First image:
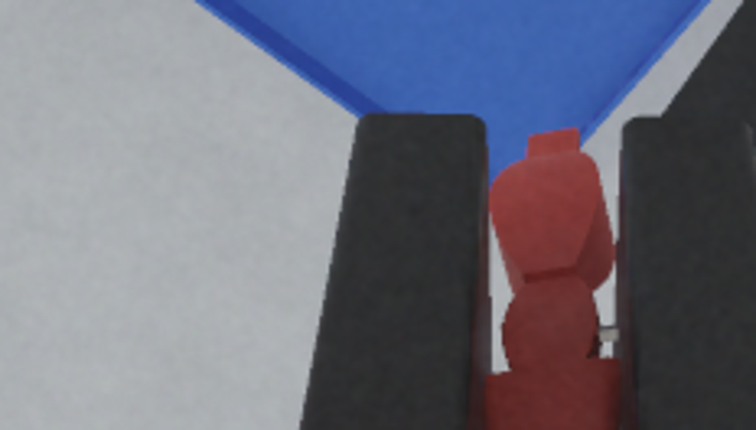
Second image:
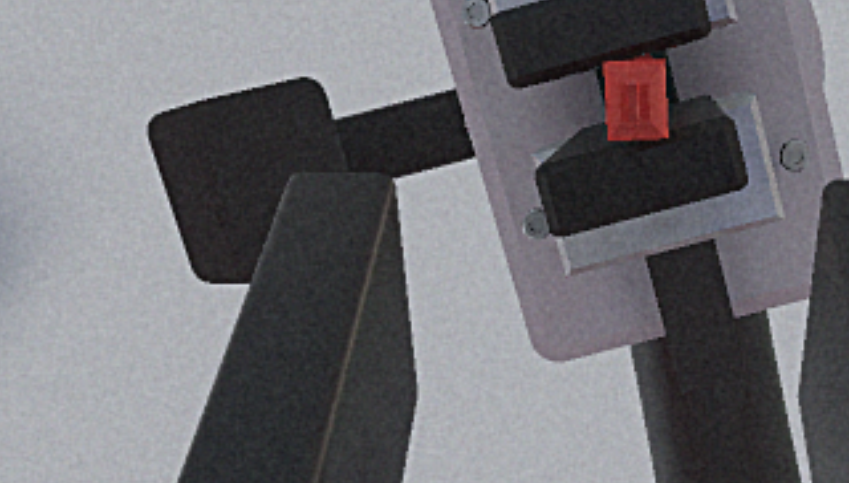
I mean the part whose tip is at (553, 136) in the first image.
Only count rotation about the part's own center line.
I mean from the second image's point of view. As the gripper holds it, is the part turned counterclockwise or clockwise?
Clockwise

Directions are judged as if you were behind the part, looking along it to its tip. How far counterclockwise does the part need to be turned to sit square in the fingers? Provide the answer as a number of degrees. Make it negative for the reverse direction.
-12.2

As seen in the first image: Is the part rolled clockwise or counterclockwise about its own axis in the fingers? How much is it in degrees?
Counterclockwise, 12.2 deg
